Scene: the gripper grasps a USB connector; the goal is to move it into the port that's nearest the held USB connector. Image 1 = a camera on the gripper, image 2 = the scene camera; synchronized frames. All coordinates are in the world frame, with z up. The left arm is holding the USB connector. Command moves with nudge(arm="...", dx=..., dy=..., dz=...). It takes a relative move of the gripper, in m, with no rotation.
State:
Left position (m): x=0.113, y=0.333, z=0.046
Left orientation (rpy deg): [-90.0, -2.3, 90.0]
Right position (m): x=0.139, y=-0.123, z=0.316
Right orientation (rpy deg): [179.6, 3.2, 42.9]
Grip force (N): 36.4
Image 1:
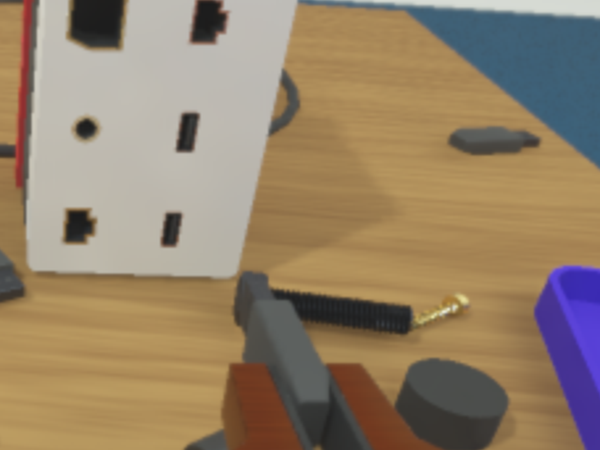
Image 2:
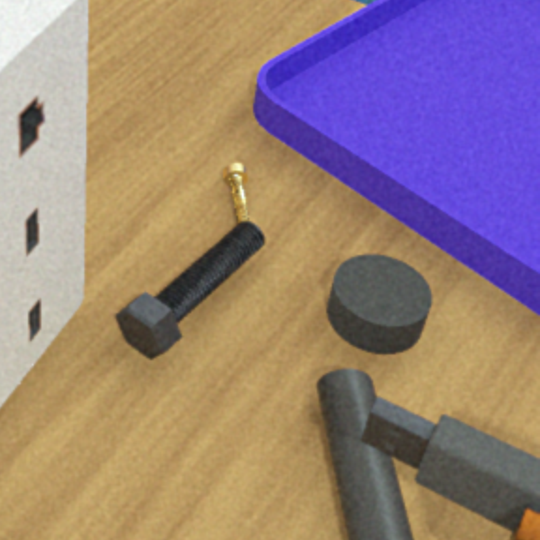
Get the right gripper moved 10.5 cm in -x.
nudge(arm="right", dx=-0.105, dy=0.000, dz=0.000)
